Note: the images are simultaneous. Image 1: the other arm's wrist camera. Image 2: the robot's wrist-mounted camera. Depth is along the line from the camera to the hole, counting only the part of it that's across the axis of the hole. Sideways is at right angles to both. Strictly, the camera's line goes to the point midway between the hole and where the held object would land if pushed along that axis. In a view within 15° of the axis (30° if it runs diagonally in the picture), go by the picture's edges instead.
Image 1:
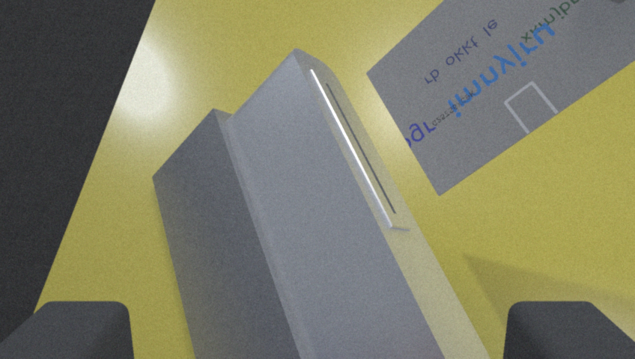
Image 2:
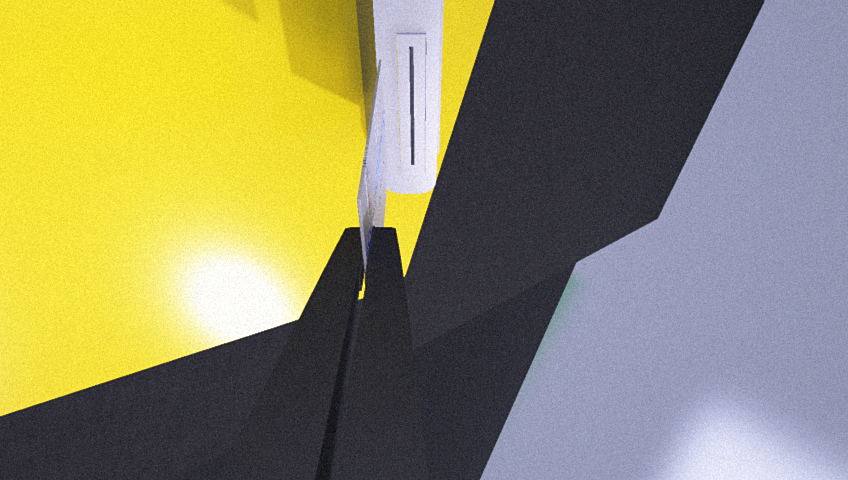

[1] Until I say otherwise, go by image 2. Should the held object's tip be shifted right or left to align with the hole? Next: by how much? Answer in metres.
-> 0.0113 m right

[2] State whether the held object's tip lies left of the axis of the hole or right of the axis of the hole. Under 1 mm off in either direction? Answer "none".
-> Left

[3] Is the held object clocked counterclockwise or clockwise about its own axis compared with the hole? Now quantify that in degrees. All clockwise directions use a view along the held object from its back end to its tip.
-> 0.0 degrees

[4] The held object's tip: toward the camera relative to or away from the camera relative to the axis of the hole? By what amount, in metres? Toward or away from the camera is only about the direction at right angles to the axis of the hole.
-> 0.0015 m away

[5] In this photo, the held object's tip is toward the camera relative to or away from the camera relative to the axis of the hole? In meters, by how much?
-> 0.0015 m away

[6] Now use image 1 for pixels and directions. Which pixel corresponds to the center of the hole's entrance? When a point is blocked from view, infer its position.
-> (358, 142)

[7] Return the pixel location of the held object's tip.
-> (399, 129)

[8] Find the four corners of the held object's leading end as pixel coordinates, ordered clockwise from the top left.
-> (367, 76), (368, 76), (437, 192), (436, 192)

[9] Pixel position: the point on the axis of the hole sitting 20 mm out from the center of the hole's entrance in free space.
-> (404, 103)

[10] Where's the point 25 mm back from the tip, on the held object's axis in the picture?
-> (460, 79)

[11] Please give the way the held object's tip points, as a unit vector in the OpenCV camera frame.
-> [-0.68, 0.57, 0.46]

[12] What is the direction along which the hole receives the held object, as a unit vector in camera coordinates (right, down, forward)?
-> [-0.68, 0.57, 0.46]

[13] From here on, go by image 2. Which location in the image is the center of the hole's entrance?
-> (412, 110)

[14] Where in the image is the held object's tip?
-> (383, 124)

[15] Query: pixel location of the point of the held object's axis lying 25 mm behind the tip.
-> (380, 157)

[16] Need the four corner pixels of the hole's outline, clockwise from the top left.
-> (409, 48), (413, 48), (414, 163), (410, 163)

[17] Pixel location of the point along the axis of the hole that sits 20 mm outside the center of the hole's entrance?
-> (411, 134)

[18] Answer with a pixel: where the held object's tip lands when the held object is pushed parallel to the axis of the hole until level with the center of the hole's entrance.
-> (385, 111)

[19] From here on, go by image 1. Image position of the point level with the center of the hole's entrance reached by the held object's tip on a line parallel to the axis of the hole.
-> (376, 148)
